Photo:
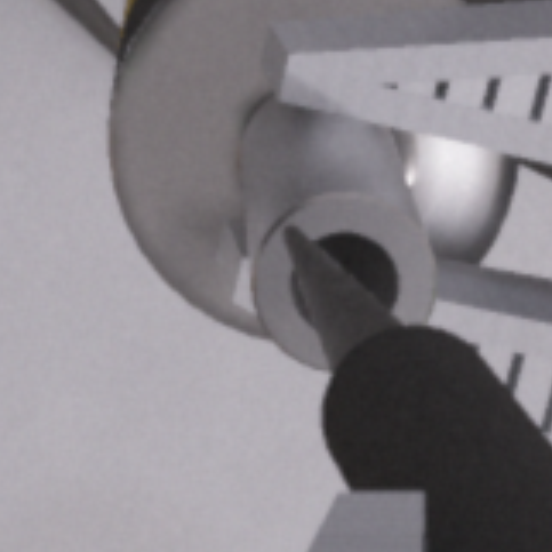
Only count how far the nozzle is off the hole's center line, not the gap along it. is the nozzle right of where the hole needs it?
no
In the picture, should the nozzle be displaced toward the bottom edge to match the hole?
Yes
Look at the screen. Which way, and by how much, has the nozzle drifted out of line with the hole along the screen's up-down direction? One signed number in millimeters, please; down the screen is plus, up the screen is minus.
-5 mm
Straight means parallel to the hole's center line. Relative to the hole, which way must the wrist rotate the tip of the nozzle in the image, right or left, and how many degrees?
Right, 7 degrees
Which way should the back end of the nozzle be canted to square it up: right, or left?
It should be canted left.
